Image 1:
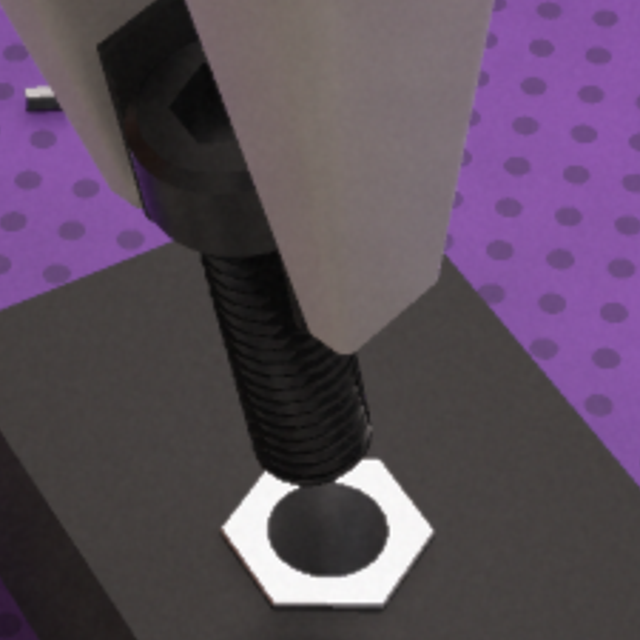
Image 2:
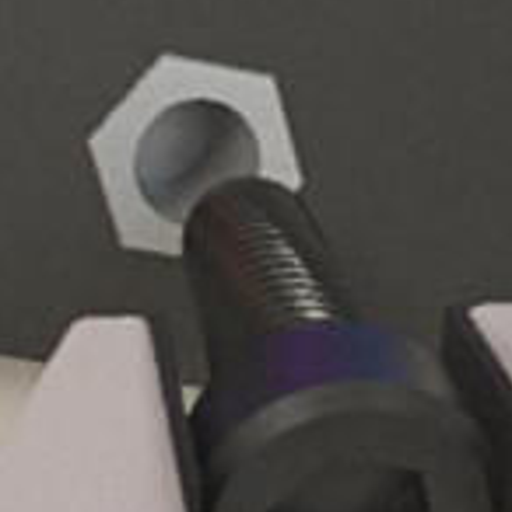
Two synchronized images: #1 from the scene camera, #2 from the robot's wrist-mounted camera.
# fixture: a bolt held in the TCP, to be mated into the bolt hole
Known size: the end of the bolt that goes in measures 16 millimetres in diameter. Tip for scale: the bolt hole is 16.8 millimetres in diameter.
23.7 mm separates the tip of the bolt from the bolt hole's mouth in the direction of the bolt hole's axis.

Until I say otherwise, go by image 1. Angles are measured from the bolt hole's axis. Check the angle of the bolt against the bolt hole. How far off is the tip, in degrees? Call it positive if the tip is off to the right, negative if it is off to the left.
+9°
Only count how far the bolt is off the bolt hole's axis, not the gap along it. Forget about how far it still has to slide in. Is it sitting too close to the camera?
Yes
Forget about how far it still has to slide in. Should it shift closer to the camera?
No
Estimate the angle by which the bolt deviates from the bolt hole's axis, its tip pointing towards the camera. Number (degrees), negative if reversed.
-3
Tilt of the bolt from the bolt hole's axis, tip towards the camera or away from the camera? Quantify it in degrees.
away, 3°
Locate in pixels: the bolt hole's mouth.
[327, 529]
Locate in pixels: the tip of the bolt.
[313, 440]
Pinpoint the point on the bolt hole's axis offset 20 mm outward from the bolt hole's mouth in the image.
[331, 433]
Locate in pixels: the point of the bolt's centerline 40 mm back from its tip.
[263, 231]
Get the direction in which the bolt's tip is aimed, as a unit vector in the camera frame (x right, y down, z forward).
[0.17, 0.59, 0.79]
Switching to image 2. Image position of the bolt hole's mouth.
[197, 163]
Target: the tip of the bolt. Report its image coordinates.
[247, 238]
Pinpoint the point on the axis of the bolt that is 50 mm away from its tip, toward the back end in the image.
[323, 455]
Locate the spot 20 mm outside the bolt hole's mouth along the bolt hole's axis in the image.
[229, 192]
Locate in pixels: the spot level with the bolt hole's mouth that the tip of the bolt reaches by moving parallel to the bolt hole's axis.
[207, 198]
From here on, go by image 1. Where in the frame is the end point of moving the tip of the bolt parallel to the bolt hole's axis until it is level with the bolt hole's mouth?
[309, 553]
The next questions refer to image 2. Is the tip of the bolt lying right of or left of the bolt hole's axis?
right
